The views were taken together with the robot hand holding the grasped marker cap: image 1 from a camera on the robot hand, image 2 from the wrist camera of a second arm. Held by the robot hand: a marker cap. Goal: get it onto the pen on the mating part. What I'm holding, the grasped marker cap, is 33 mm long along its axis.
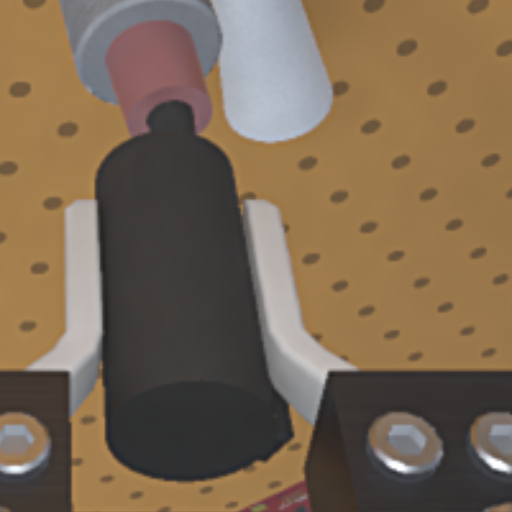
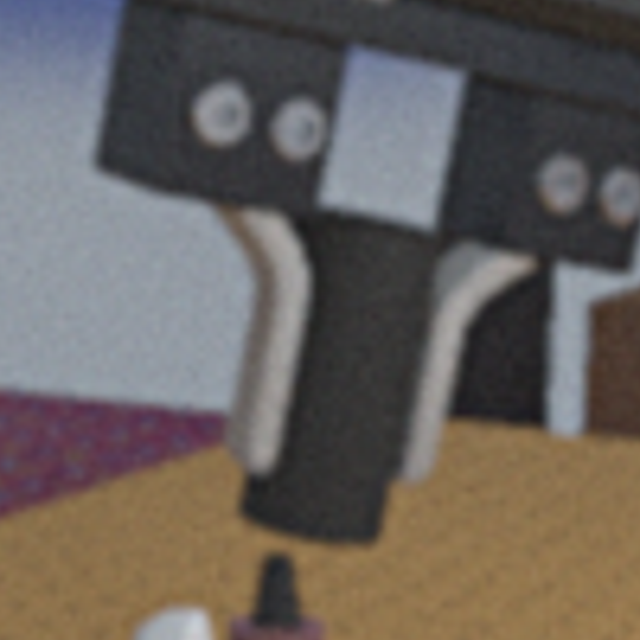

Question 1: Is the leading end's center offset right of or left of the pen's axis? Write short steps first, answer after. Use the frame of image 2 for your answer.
Leading end at (308, 527), pen at (277, 556)
Gap along the axis ≈ 3.0 mm
Pushed straight on, it lands at (308, 555)
Its miss has a component of 30.1 px right
Scale that way ≈ 9.64 px/mm
Offset = 30.1 / 9.64 = 3.1 mm
Answer: right

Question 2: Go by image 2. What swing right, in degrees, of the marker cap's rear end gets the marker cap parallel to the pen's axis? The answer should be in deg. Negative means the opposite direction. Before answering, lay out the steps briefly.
Leading end at (308, 527)
30 mm back along its center line: (365, 247)
If it were straight, that would be at (315, 241)
The difference has a component of 50.3 px right
At about 9.87 px/mm, that's 50.3 / 9.87 = 5.1 mm
Its rear end leans asin(5.1 / 30) = 10° that way, so its leading end points left
Answer: -10

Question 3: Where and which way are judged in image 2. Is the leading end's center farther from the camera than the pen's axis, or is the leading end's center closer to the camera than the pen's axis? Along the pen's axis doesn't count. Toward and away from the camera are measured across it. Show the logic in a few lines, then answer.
Image 2: leading end at (308, 527), pen at (277, 556)
Image 1: leading end at (164, 181), pen at (184, 163)
Let g be the gap along the axis, d the offset away from image 2's camera, and s the offset to the right in image 2
s ≈ 3.1 mm
In image 2 it looks 3.1 mm out along the axis: 0.97 g + 0.24 d = 3.1
In image 1 it looks -2.7 mm across the axis (right is positive): -0.7 d - 0.71 s = -2.7
Solving: g = 3.0 mm, d = 0.7 mm
Answer: farther

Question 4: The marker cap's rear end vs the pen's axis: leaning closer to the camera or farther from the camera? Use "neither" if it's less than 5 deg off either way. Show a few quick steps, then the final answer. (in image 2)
If it were straight, the marker cap would be seen about 77° from end-on
It's seen about 77° from end-on
Its rear end leans 77 - 77 = 0°
Answer: neither
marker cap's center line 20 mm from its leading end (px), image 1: (179, 320)
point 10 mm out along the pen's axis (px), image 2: (279, 462)
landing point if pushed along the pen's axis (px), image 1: (158, 161)

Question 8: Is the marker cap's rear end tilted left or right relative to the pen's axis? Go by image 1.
left

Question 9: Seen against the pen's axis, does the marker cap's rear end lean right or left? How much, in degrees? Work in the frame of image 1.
7 deg left
